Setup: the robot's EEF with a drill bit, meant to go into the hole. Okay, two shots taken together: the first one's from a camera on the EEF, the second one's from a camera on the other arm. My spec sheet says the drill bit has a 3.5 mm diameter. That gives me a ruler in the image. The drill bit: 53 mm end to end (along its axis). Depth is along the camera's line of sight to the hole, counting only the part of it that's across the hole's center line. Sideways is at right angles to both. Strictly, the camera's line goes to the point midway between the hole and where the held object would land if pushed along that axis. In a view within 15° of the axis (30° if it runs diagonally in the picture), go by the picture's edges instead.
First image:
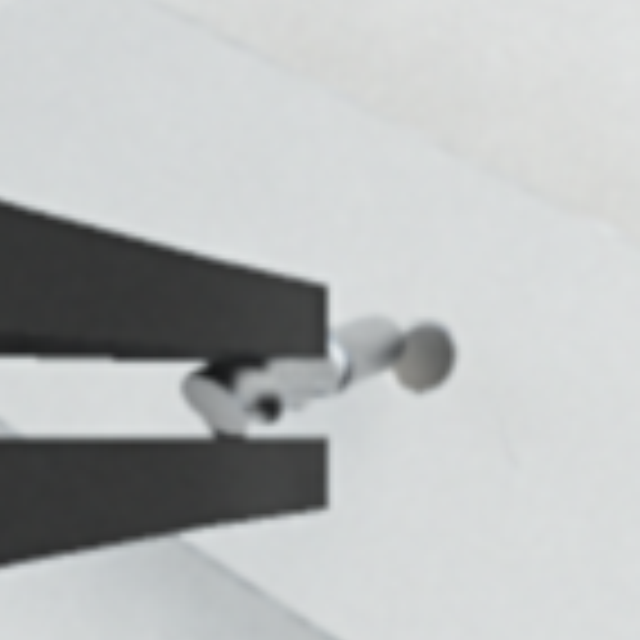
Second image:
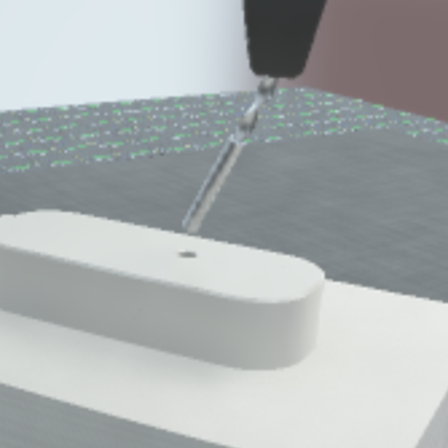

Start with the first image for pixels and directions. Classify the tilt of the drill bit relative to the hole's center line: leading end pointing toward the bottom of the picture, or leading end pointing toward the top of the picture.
Up
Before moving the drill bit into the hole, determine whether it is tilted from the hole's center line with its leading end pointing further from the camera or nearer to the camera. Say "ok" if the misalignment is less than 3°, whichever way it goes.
Further
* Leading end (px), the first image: (376, 343)
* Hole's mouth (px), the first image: (419, 357)
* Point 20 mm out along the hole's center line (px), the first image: (254, 288)
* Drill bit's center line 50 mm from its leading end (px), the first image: (226, 400)
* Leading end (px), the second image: (189, 228)
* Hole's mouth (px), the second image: (186, 253)
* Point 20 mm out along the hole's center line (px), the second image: (192, 164)
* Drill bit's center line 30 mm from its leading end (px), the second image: (251, 114)
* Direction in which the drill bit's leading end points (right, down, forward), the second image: [-0.46, 0.78, 0.42]
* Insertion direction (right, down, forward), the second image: [-0.08, 0.96, 0.26]
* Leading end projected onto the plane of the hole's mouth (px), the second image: (187, 254)
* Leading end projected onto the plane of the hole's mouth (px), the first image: (421, 362)
